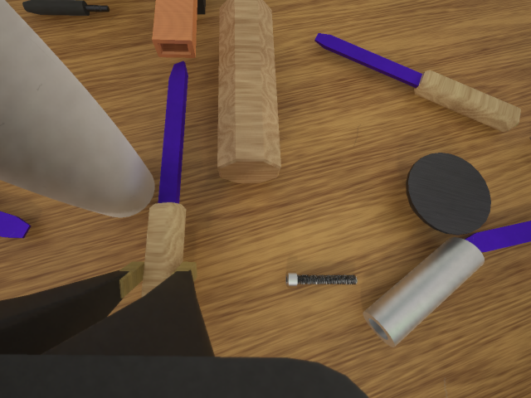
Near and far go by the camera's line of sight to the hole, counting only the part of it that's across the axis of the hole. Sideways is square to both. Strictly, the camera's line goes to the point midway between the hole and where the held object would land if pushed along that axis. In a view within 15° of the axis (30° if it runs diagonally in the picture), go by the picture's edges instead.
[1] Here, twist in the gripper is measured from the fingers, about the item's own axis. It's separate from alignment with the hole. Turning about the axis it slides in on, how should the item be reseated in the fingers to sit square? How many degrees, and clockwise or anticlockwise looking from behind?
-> 23 degrees clockwise
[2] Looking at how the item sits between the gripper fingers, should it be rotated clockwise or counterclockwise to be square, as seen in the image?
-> Clockwise
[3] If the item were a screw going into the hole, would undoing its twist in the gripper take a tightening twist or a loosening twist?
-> It would take a tightening twist of 23 degrees.
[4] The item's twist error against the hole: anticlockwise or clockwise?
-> The twist error is anticlockwise.
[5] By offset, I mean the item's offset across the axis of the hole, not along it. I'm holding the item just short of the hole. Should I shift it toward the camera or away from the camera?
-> I should shift it toward the camera.
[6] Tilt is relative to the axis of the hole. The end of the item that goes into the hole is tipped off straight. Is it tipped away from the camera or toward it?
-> toward
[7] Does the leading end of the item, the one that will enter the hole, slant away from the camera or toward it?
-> toward
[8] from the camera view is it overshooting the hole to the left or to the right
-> to the right
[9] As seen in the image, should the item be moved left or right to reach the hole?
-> Left
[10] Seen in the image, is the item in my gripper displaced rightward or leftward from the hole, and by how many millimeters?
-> Rightward, 3 mm
